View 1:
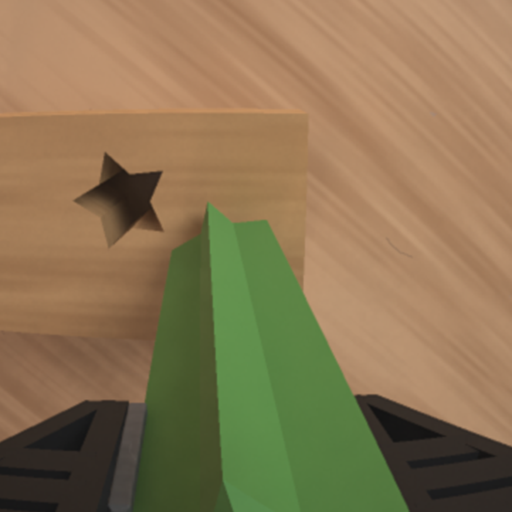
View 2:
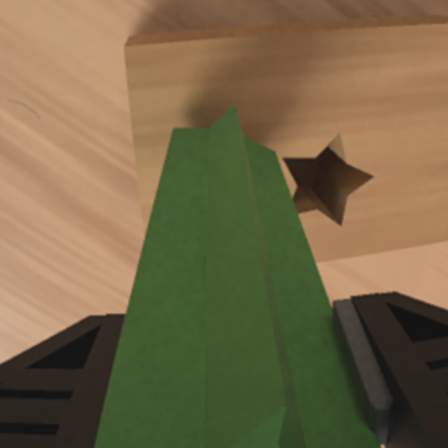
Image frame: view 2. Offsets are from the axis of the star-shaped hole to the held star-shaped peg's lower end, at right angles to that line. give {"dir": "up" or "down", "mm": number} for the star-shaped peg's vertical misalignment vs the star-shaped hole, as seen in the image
{"dir": "up", "mm": 7.5}
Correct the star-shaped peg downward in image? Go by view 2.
Yes
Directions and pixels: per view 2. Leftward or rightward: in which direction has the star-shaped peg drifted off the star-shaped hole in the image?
Leftward
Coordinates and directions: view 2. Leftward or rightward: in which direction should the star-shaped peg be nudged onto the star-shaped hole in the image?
Rightward
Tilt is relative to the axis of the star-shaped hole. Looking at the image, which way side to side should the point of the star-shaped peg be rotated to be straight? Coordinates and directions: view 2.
Left
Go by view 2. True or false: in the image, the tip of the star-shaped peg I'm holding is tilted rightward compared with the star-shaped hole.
True
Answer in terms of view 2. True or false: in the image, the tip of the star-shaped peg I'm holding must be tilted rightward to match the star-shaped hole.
False
